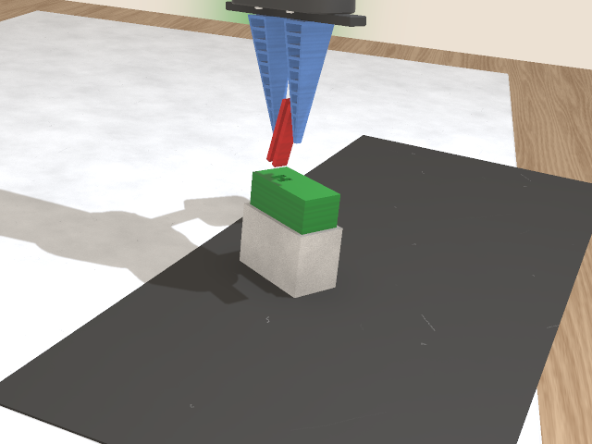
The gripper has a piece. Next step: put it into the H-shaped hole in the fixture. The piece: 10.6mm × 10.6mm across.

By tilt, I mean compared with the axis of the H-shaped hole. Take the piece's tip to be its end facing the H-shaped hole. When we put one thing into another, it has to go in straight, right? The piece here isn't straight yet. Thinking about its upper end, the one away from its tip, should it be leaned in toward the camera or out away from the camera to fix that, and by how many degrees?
Out away from the camera, 12 degrees.
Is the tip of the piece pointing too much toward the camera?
No
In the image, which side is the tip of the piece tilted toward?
Left
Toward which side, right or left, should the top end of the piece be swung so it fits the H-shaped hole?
left
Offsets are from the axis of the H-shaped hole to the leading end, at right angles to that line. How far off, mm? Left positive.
4.6 mm
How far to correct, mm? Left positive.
-4.6 mm
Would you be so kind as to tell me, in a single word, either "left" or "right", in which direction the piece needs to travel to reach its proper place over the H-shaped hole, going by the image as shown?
right
